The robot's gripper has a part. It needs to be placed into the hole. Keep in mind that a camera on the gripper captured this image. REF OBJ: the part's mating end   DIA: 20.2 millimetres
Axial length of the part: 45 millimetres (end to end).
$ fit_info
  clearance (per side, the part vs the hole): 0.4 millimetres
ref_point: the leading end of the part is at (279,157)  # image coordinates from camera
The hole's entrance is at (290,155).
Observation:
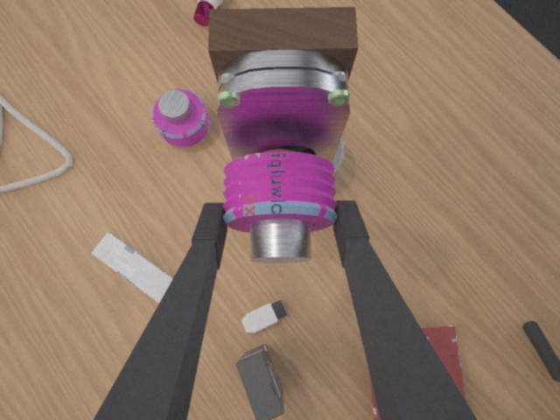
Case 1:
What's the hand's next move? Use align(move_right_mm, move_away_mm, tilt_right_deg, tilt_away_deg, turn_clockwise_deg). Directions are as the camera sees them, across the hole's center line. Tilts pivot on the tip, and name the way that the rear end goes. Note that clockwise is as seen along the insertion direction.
align(4.9, 0.3, 0, 0, 0)
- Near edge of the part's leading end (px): (278,149)
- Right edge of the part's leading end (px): (301,157)
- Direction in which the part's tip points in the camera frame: [-0.02, -0.97, 0.23]
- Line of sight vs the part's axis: 68.9°
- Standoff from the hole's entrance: 0.9 mm
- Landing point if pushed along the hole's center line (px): (279,155)
